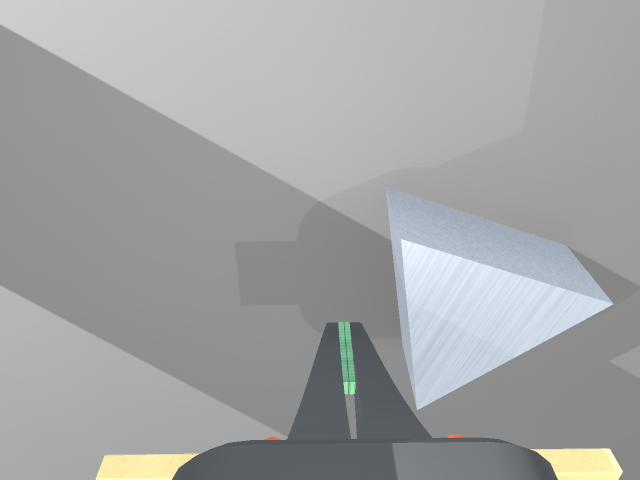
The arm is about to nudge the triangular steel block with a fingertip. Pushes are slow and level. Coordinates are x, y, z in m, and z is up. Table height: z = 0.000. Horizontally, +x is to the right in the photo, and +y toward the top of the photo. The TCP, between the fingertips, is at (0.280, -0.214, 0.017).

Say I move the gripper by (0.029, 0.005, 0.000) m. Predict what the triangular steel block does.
It slides, and turns counterclockwise by about 10° (seen from above).

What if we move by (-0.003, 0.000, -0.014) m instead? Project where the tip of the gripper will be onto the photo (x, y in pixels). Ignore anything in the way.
(330, 296)
